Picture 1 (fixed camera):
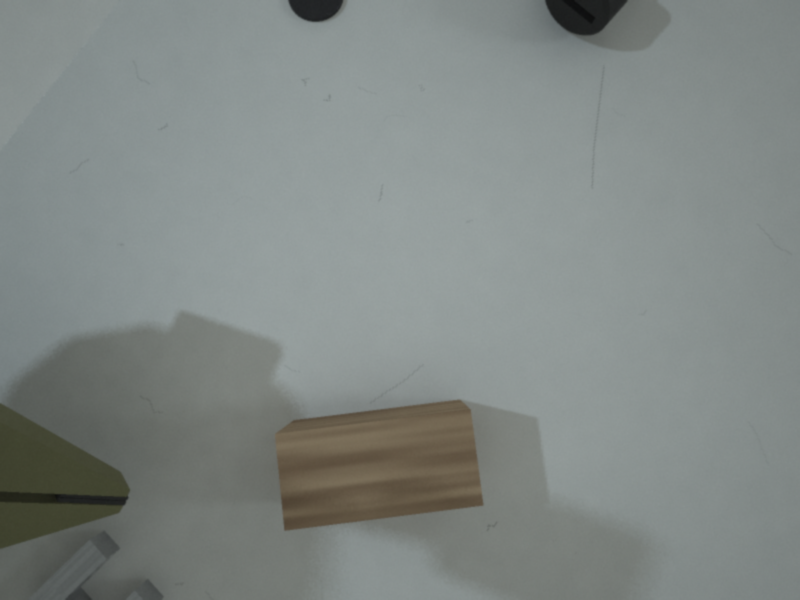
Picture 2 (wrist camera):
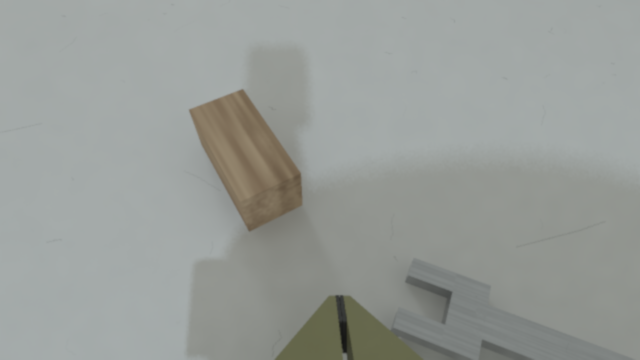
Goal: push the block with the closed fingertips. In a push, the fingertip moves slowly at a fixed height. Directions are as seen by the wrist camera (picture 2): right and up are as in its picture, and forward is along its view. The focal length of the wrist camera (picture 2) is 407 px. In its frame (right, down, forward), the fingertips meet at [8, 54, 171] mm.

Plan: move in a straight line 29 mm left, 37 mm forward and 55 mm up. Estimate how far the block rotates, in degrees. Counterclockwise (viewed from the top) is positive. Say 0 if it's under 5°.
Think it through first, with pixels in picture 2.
The push goes from [339, 309] to [278, 179].
In picture 2, it goes mostly up.
The center of mass is at [245, 157].
The push's line passes right of the center of mass.
Pushing up, right of the center of mass, turns it counterclockwise.
Answer: 7
